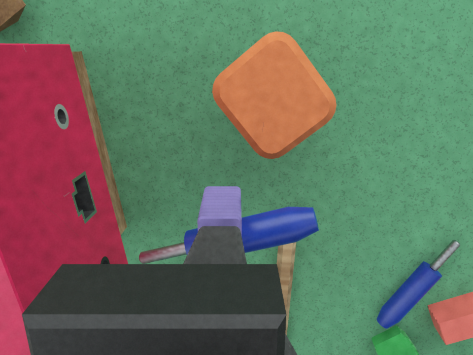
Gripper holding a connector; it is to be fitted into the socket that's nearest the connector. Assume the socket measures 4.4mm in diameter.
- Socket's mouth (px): [105, 267]
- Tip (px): [141, 258]
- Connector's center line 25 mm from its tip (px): [212, 242]
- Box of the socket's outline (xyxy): [102, 260, 108, 273]
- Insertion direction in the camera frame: [-0.99, 0.11, 0.11]
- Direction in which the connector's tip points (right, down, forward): [-0.94, 0.24, 0.23]
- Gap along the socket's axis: 11.1 mm
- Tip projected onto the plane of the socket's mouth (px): [108, 261]
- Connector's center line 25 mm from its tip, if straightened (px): [216, 251]
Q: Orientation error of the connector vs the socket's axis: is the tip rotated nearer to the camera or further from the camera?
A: Further
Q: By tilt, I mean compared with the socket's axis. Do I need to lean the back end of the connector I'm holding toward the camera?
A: No.
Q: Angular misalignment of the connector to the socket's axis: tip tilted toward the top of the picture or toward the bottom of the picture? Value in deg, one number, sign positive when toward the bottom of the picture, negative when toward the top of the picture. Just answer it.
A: 6
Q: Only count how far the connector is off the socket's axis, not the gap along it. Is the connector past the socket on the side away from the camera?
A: Yes
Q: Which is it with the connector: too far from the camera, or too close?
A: Too far from the camera, 2.6 mm.
